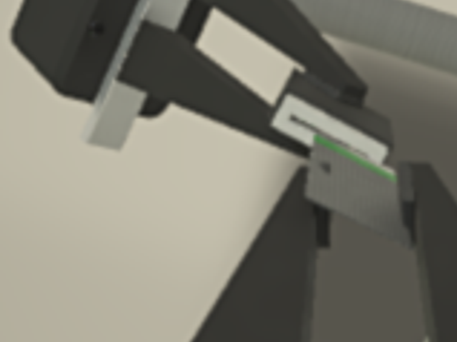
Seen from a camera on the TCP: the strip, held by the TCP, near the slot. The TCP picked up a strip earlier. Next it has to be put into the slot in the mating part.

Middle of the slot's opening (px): (329, 138)
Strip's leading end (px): (354, 151)
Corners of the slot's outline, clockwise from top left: (291, 114), (370, 157), (367, 162), (288, 120)
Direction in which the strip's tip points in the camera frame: [-0.04, -0.24, 0.97]
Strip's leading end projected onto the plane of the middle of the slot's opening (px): (354, 140)
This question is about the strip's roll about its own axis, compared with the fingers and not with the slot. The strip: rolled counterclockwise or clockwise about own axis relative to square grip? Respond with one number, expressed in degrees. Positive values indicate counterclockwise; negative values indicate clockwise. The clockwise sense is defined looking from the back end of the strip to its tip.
-30
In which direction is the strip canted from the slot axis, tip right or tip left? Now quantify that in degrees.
1° left
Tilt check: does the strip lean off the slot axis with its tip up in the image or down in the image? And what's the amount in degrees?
2° down
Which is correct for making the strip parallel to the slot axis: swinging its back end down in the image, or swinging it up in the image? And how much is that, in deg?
2° down
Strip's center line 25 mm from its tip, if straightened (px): (354, 183)
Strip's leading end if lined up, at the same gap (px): (328, 149)
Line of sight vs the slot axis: 14°
